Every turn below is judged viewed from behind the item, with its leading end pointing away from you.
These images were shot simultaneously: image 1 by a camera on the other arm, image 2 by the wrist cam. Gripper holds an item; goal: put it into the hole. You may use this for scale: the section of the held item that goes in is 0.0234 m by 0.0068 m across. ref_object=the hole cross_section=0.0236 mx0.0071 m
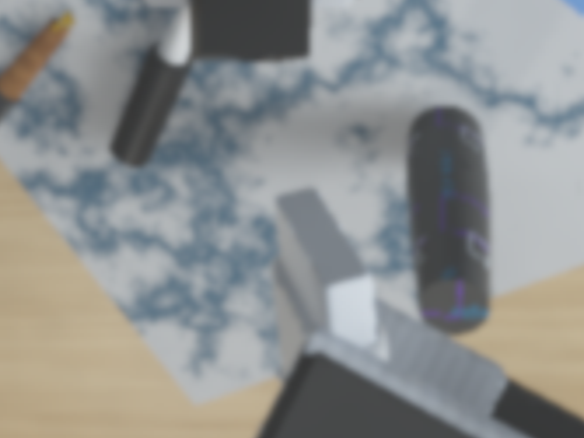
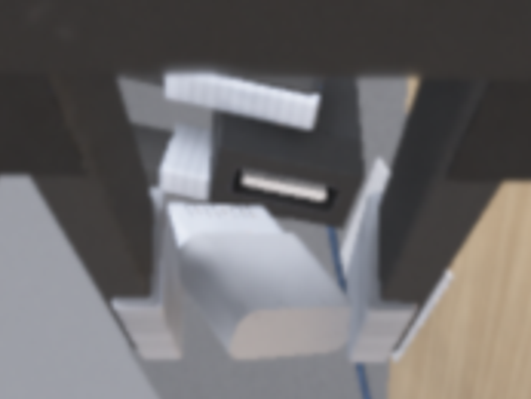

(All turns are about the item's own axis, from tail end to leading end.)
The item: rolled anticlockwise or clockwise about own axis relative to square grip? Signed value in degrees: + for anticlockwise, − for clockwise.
-21
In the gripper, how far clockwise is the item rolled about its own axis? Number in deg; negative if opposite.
21
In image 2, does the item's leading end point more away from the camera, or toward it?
Away
